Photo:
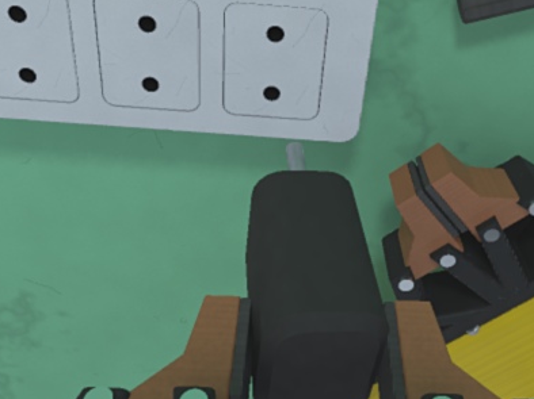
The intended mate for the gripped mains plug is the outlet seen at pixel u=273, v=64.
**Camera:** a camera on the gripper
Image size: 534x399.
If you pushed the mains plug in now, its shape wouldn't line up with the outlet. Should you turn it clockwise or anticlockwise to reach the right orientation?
Turn it anticlockwise.
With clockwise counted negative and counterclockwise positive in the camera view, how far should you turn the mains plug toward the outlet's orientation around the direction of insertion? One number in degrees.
+2.2°
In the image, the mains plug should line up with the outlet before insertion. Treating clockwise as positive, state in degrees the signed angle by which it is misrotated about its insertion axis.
+2.2°
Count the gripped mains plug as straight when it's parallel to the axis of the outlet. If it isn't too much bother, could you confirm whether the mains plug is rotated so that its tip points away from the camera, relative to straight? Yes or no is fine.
No
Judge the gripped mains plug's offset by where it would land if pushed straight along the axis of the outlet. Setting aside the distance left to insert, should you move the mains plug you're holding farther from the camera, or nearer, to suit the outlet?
Nearer
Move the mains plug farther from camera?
No
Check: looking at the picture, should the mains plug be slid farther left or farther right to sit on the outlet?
Farther left
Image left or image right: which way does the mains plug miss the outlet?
Image right
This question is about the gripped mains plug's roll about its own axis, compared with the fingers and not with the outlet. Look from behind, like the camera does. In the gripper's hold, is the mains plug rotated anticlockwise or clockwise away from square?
It's rotated clockwise by 5.4 degrees.
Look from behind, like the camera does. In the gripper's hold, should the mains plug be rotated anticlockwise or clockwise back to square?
It should be rotated anticlockwise by 5.4 degrees.
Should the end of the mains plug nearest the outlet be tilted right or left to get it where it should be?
right
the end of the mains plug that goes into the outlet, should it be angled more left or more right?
right
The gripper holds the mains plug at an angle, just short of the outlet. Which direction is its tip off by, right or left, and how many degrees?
Left, 7.5 degrees
